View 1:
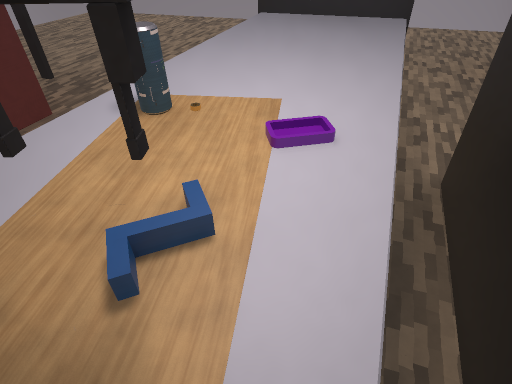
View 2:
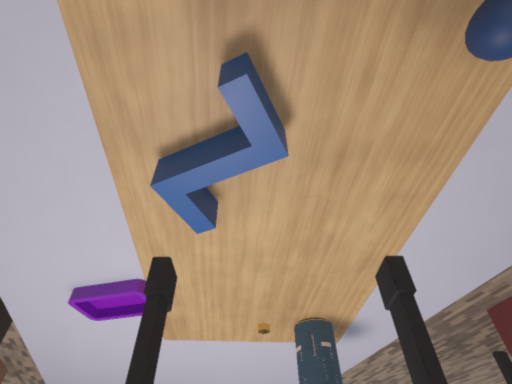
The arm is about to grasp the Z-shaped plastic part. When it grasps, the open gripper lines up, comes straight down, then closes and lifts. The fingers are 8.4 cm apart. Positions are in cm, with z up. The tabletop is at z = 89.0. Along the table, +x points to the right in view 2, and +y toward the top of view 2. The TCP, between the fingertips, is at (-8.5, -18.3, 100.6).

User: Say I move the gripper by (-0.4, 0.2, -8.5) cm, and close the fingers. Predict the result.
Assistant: The fingers miss it, and close on air.
